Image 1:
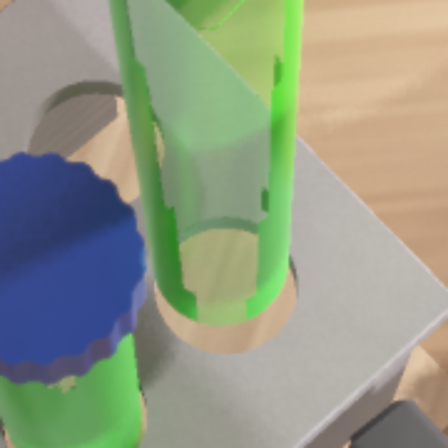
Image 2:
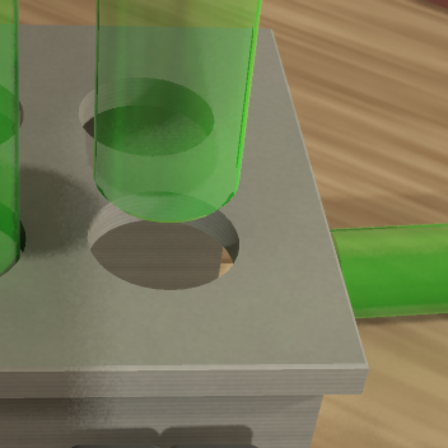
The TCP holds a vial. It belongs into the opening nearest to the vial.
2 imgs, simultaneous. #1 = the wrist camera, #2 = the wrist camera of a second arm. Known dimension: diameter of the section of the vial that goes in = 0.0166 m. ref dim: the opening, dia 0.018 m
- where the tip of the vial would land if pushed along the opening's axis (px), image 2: (160, 233)
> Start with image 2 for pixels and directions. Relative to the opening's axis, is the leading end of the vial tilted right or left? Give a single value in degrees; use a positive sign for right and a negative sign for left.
1
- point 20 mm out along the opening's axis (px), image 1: (228, 233)
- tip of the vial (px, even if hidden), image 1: (220, 262)
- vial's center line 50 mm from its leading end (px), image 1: (211, 109)
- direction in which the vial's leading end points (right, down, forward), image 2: [-0.03, 0.70, 0.71]
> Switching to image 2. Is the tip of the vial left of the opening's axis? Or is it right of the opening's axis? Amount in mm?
left, 0.4 mm
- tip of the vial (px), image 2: (165, 181)
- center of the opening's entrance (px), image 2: (163, 238)
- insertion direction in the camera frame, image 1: [0.00, 0.31, 0.95]
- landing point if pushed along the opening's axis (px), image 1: (219, 281)
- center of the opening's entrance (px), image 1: (226, 284)
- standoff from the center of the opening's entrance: 7.6 mm
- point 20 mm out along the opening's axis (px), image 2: (178, 93)
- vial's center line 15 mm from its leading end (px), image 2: (173, 65)
